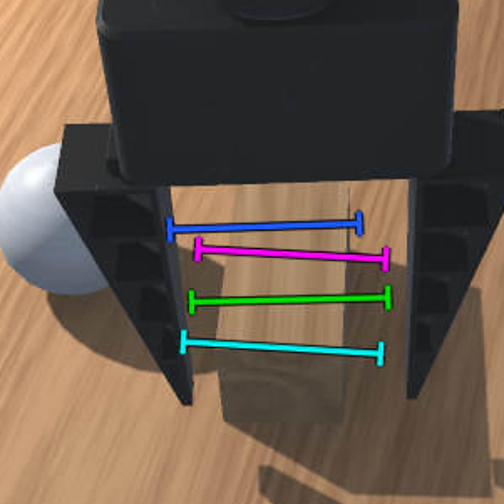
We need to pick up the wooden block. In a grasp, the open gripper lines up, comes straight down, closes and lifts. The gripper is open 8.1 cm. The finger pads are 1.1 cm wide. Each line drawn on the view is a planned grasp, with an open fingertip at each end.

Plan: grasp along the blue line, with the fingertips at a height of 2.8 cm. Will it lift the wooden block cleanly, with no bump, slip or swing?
Yes
